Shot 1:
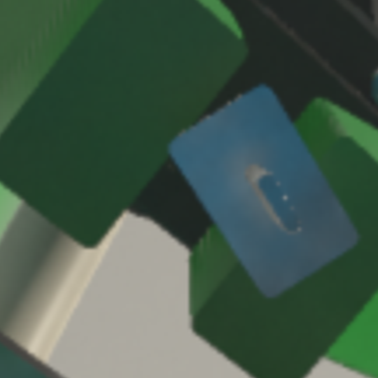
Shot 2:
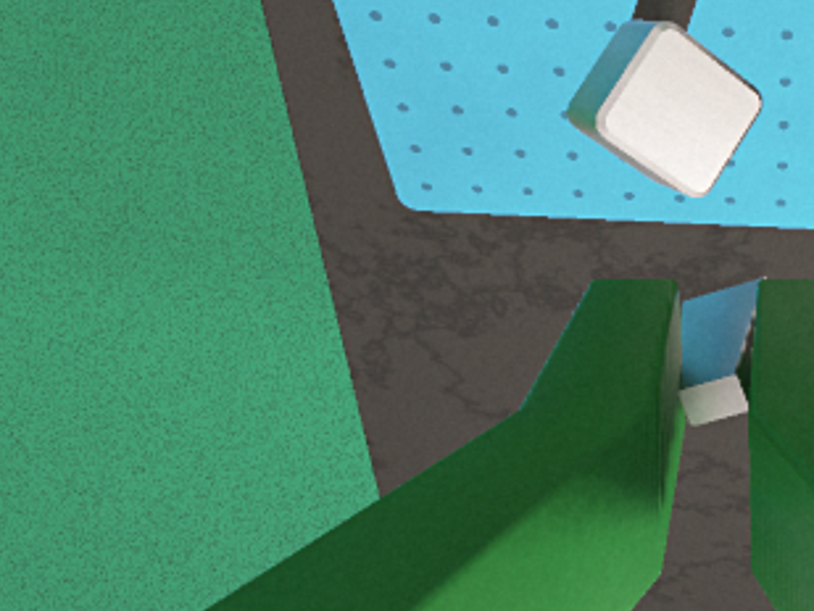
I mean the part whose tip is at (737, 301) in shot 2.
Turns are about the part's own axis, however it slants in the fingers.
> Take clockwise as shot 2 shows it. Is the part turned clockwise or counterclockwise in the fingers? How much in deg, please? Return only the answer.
counterclockwise, 19°
